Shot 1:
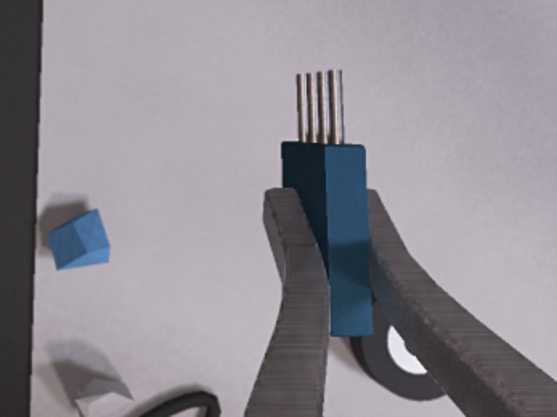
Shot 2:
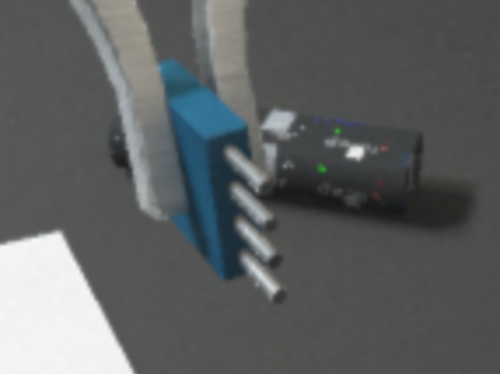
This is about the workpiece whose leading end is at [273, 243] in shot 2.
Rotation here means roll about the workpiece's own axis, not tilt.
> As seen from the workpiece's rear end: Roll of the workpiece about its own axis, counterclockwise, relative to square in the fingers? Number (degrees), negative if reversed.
-5

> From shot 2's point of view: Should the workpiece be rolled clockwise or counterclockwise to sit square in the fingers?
clockwise

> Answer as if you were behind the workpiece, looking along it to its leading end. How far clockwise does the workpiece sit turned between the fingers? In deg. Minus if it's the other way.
5

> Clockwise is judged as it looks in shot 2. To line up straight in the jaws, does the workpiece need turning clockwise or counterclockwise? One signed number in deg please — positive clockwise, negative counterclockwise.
5
